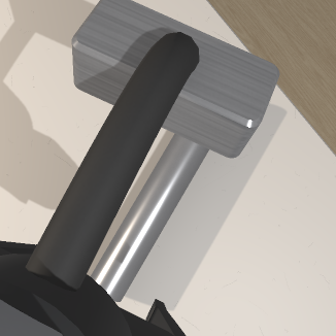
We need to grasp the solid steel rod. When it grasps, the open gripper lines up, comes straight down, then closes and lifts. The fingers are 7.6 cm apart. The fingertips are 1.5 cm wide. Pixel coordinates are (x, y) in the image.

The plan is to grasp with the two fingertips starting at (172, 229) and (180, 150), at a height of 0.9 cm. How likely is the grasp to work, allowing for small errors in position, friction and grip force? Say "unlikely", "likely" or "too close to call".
unlikely
